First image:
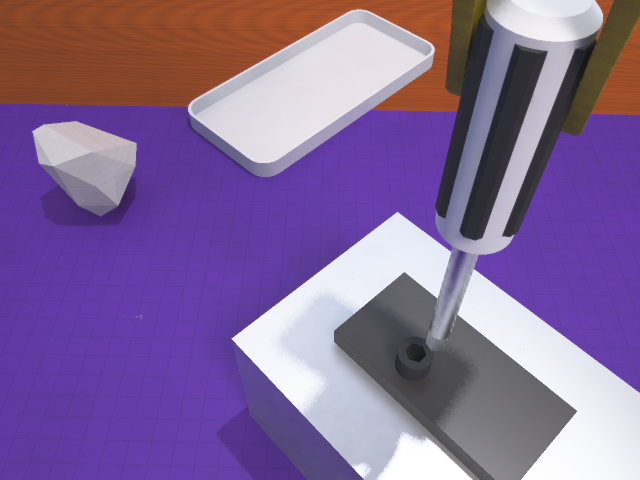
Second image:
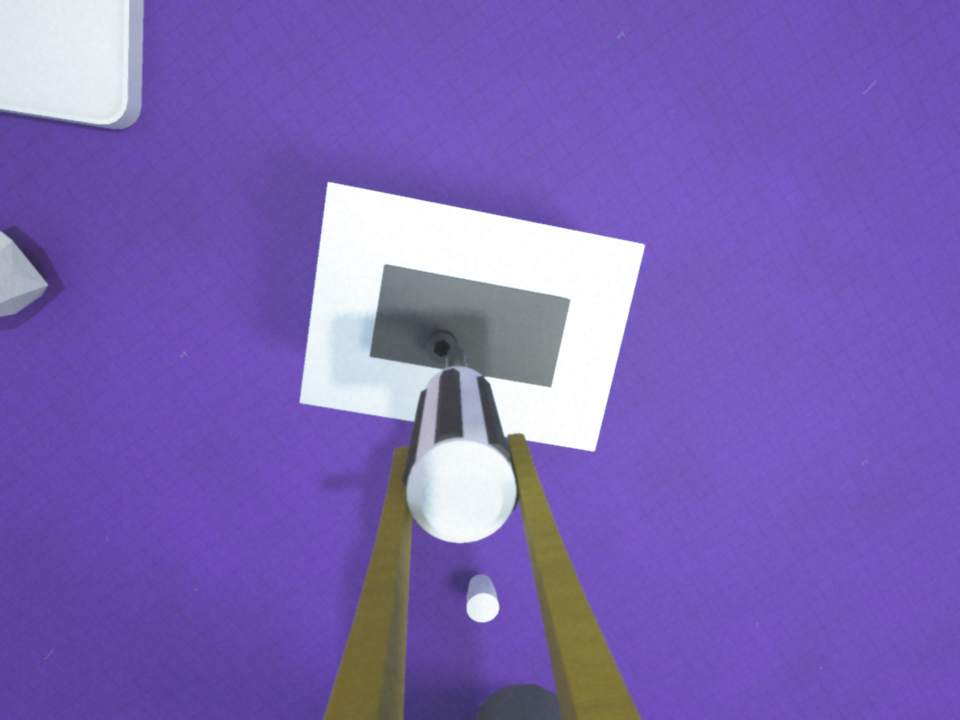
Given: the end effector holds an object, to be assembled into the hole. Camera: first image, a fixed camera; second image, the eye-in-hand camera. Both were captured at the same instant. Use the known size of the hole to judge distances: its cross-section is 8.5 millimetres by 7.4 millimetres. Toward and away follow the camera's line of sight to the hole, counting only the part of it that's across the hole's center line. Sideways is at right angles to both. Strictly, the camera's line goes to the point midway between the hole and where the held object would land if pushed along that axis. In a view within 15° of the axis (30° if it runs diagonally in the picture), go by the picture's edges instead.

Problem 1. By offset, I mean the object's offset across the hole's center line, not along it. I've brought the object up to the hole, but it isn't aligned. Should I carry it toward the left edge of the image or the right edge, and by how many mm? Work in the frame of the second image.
The left edge, 6 mm
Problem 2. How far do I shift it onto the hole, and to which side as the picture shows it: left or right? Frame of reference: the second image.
6 mm to the left
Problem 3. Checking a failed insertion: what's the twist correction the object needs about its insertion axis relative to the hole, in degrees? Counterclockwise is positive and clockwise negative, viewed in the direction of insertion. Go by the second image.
-16.6°
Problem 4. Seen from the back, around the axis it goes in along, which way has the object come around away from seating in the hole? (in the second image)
Counterclockwise
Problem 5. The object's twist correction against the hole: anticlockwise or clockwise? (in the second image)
The twist correction is clockwise.
